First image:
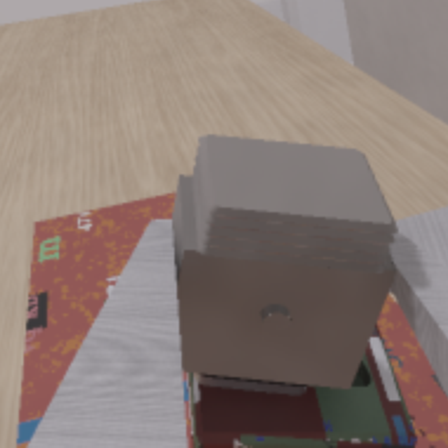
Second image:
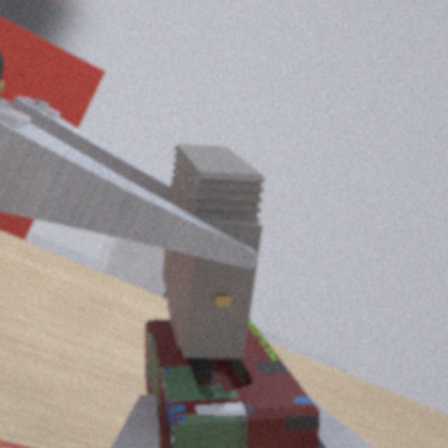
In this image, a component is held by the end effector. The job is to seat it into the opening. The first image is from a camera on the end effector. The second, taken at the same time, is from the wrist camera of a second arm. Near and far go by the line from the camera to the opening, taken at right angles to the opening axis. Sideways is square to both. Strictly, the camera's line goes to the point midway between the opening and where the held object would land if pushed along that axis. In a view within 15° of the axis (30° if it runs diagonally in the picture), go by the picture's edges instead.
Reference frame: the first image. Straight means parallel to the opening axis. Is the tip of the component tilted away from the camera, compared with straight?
No
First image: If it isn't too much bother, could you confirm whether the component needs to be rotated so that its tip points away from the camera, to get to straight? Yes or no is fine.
Yes
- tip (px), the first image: [244, 352]
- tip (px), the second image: [195, 328]
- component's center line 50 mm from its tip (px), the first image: [278, 226]
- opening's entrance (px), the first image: [306, 345]
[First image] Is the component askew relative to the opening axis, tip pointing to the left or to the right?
left
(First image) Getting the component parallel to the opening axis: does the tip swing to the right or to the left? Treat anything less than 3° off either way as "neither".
right
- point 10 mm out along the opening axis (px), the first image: [310, 325]
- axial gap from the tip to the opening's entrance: 2.9 mm
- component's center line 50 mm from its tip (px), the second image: [209, 203]
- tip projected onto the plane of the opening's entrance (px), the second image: [194, 335]
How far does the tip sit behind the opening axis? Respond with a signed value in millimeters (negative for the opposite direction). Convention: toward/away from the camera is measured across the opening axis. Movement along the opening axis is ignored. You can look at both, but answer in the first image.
-9.4
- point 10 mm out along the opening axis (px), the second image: [217, 336]
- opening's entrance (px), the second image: [217, 365]
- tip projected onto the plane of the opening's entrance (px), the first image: [243, 357]
